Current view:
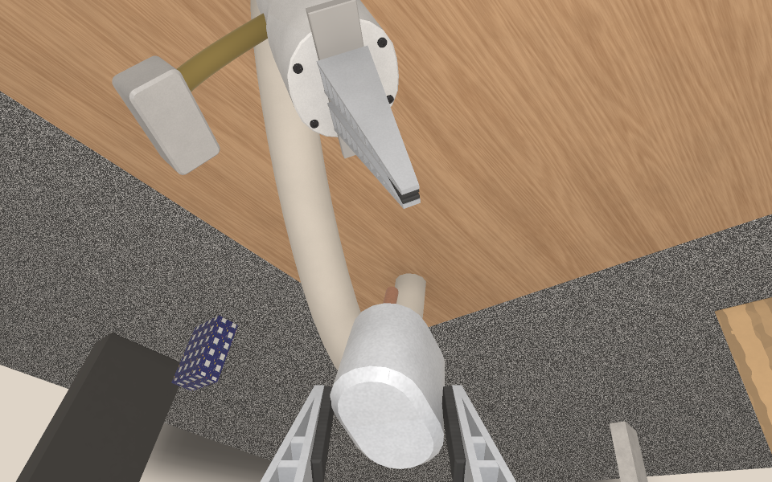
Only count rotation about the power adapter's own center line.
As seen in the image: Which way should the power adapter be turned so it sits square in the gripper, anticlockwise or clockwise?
clockwise
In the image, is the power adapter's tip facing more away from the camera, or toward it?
away
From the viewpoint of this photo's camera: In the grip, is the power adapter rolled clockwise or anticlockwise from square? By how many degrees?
anticlockwise, 27°
